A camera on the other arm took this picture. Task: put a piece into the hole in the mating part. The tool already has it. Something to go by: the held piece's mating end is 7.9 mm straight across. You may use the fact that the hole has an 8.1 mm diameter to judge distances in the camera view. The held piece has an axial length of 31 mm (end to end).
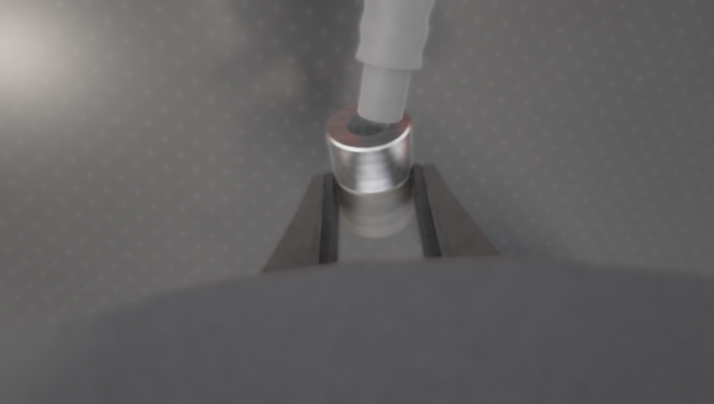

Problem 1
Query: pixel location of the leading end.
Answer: (379, 116)

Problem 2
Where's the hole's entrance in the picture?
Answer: (367, 122)

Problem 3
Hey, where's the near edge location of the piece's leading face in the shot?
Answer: (382, 123)

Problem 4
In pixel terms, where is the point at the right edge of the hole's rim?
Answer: (389, 120)

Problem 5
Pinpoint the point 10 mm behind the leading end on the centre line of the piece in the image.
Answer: (389, 56)

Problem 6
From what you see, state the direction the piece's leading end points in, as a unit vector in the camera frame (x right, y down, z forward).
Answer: [-0.13, 0.87, 0.47]

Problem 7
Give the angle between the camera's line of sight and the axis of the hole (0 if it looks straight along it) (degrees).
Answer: 56°

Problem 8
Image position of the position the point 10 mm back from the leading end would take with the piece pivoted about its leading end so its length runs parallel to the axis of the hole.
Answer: (375, 62)

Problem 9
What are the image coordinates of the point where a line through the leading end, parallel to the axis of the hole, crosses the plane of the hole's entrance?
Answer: (380, 128)

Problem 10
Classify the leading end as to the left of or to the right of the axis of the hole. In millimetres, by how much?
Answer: Right, 2.2 mm

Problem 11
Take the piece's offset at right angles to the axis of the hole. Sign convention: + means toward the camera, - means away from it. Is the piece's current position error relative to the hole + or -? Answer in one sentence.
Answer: The error is +.

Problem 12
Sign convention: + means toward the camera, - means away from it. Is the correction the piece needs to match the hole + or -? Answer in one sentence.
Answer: The correction is -.

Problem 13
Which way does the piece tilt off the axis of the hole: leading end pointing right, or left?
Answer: Left

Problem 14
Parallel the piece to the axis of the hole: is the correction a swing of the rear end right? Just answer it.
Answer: No

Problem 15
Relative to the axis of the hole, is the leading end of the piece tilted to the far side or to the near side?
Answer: Near side

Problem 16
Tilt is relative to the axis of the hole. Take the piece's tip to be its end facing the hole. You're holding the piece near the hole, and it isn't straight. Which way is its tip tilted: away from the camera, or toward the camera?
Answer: toward
